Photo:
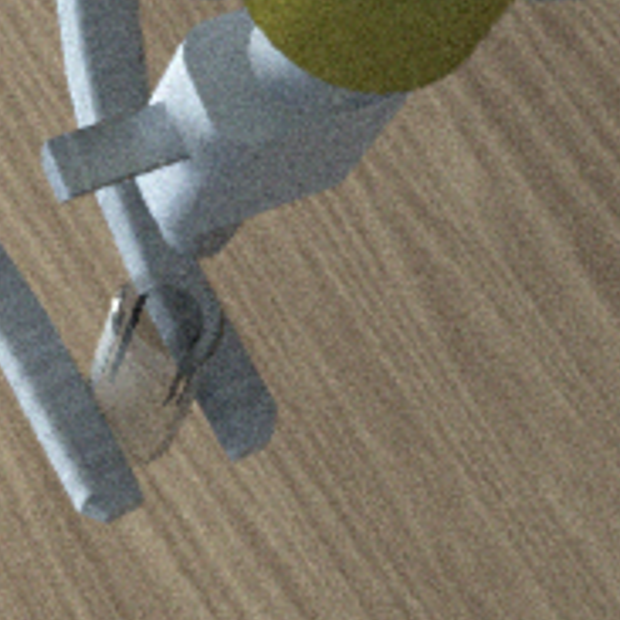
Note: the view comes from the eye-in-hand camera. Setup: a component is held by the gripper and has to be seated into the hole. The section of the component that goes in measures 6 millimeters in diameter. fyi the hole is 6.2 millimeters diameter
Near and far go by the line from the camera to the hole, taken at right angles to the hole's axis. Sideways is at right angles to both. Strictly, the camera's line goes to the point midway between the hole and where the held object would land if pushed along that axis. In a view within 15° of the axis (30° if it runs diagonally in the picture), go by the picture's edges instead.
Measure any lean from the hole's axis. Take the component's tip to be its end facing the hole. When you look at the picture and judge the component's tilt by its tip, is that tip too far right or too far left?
The tip is too far left.

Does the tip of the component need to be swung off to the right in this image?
Yes.

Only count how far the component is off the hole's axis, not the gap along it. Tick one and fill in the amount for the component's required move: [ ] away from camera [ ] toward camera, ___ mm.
Toward camera, 3 mm

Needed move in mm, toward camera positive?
3 mm
